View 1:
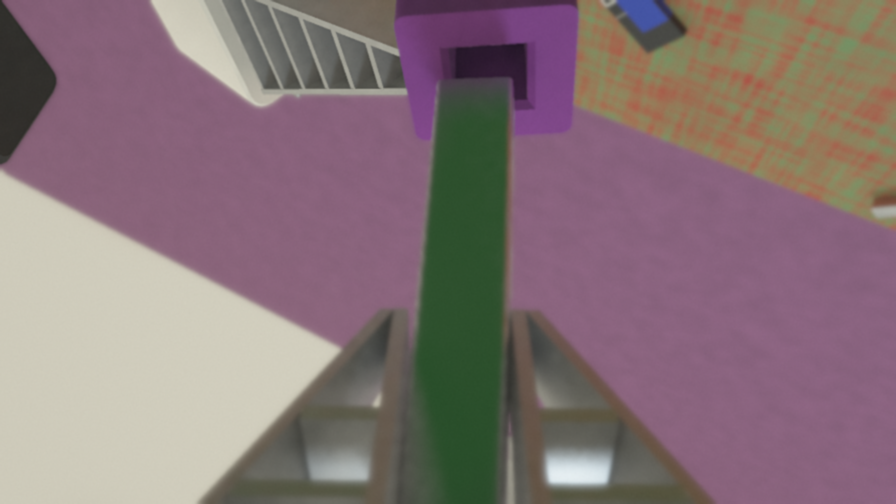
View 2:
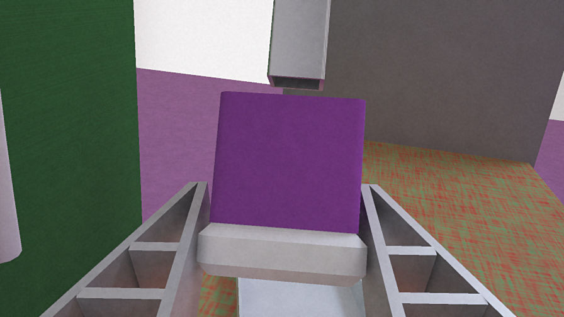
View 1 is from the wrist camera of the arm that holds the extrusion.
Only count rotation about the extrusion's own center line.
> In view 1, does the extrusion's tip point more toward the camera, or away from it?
Away
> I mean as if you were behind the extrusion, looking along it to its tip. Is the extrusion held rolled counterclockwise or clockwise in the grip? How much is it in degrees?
Counterclockwise, 6 degrees
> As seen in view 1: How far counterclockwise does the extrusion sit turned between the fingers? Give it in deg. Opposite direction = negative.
+6
